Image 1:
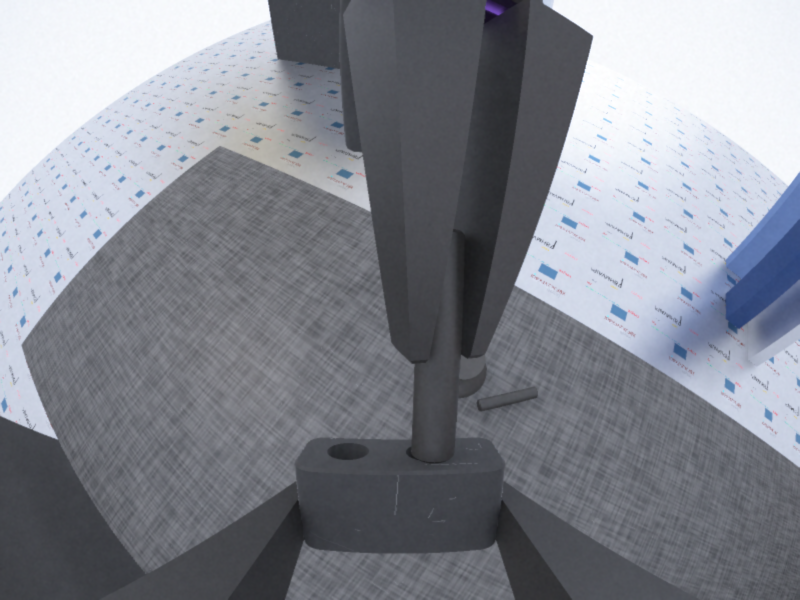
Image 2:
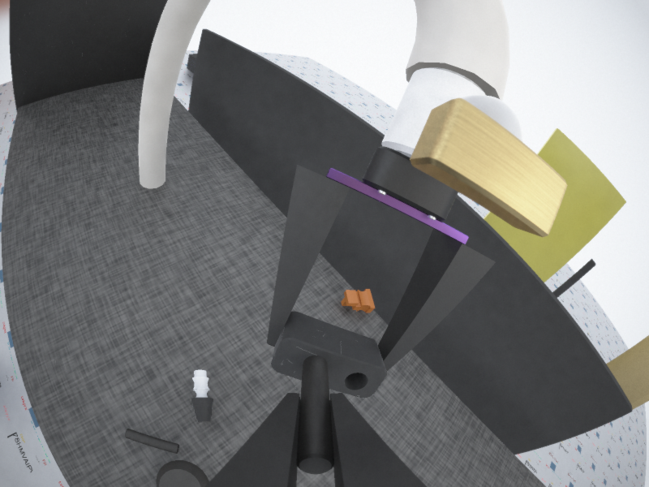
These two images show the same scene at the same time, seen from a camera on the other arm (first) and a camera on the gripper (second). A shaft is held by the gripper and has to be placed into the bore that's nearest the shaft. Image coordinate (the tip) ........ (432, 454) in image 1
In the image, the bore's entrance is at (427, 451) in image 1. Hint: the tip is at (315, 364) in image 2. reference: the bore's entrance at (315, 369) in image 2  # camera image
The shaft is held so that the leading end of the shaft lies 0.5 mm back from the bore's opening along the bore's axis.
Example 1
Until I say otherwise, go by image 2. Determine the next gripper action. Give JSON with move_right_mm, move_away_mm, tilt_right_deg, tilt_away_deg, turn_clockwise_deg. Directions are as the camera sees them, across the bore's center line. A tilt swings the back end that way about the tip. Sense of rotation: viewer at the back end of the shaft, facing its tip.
{"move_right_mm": 0.0, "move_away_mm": 4.1, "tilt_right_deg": 0, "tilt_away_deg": 3, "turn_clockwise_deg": 0}
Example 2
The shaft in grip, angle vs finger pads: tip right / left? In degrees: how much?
0°
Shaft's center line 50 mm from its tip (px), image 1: (439, 311)
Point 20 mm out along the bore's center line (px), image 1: (428, 399)
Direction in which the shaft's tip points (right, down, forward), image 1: [-0.02, 1.00, 0.06]
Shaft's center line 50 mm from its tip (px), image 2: (315, 423)
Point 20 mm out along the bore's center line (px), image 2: (315, 390)
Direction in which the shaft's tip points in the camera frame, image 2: [-0.03, -0.18, 0.98]
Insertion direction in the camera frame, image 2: [-0.03, -0.24, 0.97]
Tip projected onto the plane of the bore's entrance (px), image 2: (315, 363)
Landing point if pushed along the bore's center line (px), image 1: (432, 456)
